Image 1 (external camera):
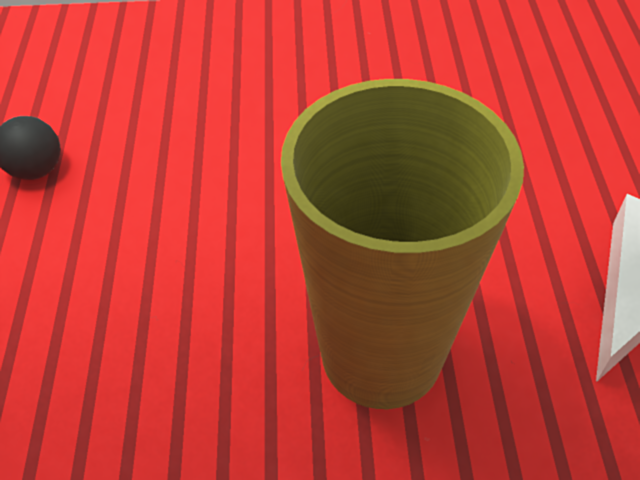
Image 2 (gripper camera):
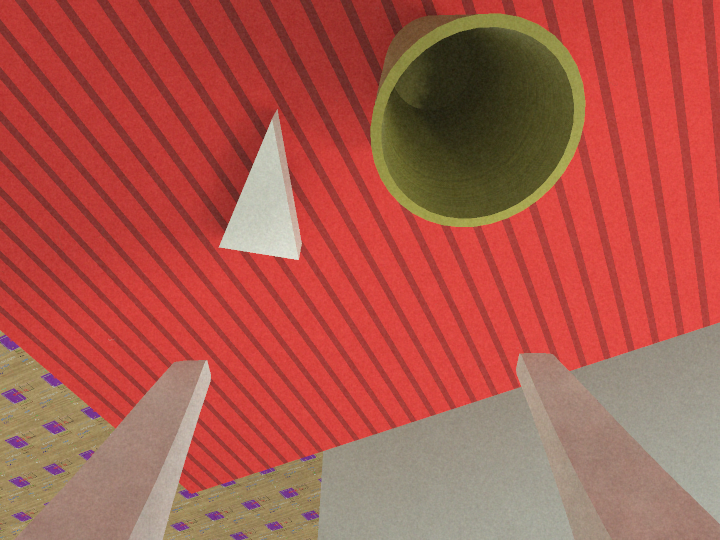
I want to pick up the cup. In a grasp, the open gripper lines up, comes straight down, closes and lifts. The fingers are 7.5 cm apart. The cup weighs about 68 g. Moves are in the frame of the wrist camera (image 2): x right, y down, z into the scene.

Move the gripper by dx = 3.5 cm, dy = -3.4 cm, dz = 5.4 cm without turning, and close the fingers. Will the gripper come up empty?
Yes

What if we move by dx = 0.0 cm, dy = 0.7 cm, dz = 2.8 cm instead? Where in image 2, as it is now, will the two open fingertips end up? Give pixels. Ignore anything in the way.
(238, 372) and (486, 367)

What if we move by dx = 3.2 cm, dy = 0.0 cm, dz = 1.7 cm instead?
(342, 355) and (612, 349)
